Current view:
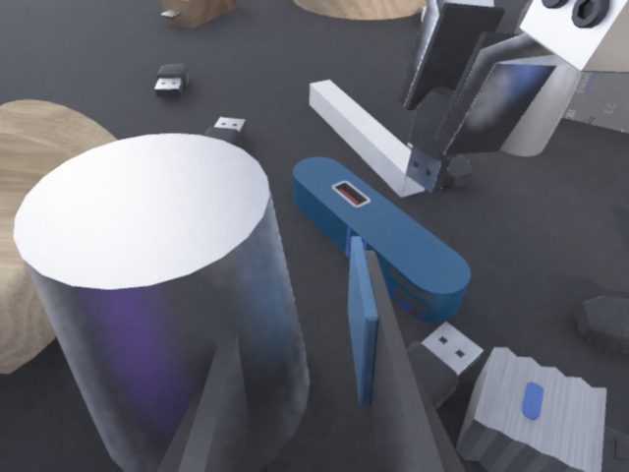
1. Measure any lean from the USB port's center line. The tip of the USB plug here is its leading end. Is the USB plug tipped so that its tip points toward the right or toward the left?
Its tip points toward the left.
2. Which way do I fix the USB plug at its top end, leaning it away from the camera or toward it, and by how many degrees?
Toward the camera, 3.2°
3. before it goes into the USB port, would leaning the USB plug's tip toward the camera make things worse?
yes
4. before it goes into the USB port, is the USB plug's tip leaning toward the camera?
yes
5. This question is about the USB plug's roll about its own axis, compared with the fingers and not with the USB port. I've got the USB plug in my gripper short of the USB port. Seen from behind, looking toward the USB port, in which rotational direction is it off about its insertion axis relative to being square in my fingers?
Counter-clockwise
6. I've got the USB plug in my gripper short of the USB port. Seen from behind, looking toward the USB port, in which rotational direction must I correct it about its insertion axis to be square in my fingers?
Clockwise
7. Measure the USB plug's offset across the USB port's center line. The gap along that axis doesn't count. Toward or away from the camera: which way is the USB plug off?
Toward the camera
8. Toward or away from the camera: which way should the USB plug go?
Away from the camera
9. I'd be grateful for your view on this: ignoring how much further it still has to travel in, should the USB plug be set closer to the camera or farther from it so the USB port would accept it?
farther
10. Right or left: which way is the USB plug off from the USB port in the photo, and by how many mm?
Right, 22.6 mm
